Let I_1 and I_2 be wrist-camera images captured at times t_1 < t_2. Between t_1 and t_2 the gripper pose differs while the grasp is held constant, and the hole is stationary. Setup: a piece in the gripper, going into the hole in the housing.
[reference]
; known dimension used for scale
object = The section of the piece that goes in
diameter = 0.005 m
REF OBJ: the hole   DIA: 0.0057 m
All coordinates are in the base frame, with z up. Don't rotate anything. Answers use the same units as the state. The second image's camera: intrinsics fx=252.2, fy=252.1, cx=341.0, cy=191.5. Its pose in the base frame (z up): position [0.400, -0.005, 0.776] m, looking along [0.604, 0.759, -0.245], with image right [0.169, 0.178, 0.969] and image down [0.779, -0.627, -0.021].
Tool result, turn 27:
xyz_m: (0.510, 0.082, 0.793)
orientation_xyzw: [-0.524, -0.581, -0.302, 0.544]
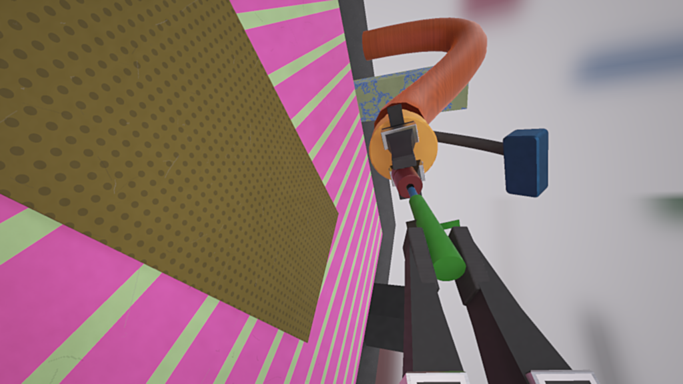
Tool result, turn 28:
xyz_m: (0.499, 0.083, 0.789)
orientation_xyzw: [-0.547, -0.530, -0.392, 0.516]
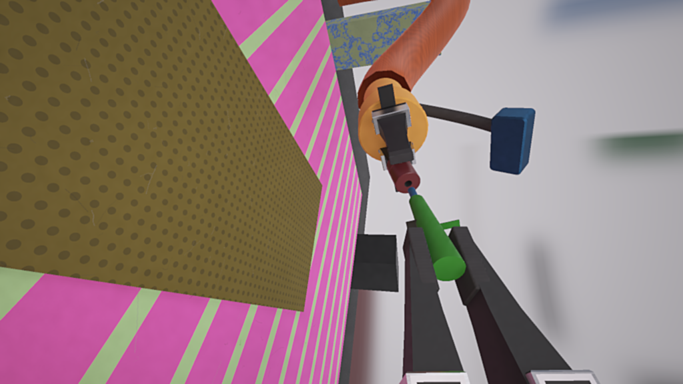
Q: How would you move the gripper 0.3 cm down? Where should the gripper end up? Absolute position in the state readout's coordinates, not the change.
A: (0.499, 0.083, 0.786)
